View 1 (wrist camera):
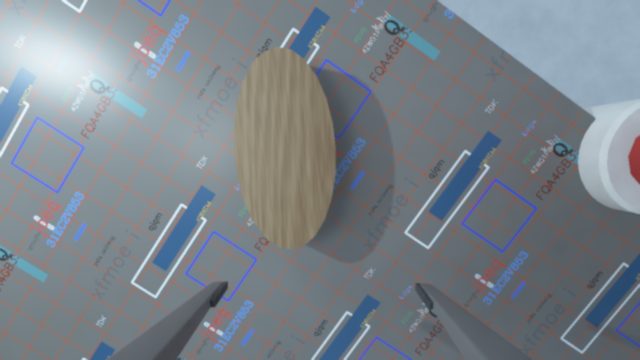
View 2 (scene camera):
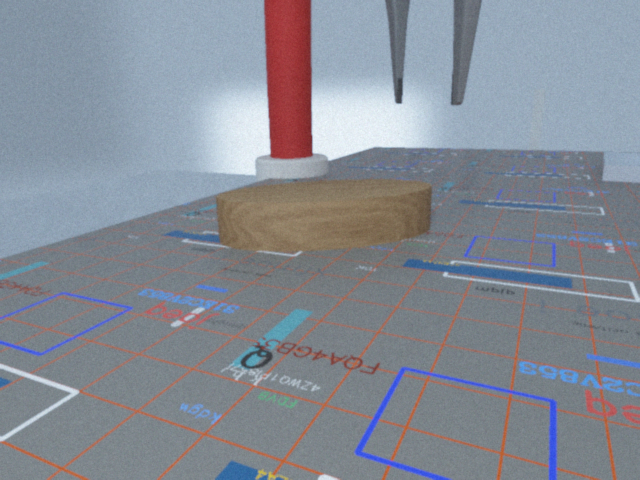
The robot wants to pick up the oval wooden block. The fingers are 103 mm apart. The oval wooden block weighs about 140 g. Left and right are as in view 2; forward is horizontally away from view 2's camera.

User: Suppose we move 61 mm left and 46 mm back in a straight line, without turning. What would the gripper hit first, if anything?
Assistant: Nothing
